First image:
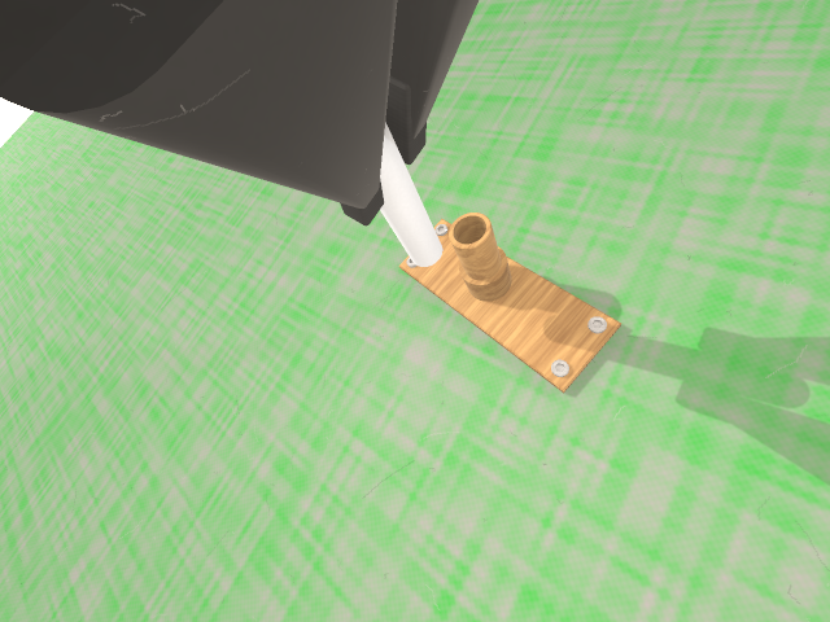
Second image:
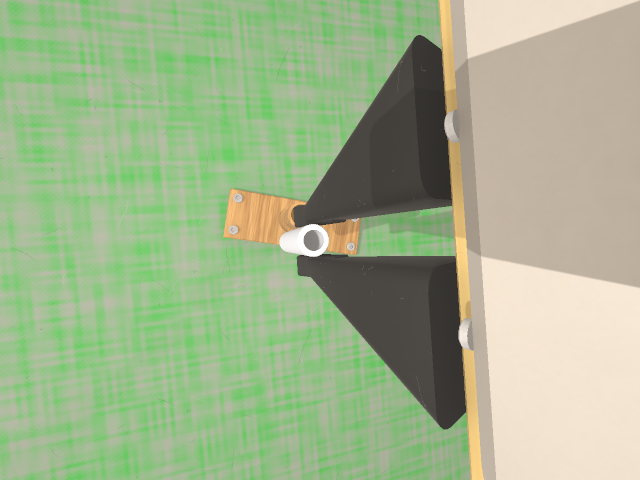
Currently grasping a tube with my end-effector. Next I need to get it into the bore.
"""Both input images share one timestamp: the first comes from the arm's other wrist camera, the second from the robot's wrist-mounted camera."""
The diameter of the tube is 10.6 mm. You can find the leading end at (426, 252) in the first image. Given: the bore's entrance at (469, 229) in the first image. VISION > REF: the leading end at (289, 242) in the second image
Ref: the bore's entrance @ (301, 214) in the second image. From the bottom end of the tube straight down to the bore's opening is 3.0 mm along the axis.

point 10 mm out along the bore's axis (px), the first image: (461, 210)
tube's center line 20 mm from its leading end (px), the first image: (405, 212)
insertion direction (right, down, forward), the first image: [0.36, 0.38, 0.85]
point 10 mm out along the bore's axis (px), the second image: (304, 213)
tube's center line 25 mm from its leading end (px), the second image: (298, 241)
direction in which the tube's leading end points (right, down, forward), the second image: [-0.26, 0.02, 0.96]
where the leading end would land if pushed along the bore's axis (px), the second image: (289, 241)
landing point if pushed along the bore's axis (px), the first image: (429, 257)
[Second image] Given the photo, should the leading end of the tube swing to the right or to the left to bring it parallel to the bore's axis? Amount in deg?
2 degrees right
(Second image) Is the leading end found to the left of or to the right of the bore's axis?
left
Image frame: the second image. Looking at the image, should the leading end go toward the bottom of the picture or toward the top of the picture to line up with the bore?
up
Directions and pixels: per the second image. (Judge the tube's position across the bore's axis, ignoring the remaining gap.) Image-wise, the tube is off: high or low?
Low
